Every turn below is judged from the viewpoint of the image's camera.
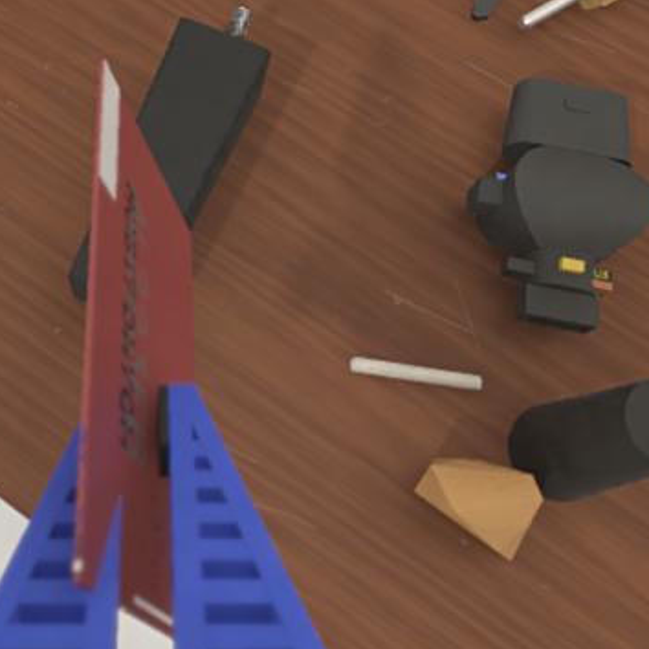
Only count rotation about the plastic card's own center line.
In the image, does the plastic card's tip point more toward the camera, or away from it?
Away
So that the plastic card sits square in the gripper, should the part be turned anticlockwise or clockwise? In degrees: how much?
18° clockwise
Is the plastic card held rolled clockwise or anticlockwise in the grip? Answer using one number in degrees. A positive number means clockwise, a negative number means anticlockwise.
-18
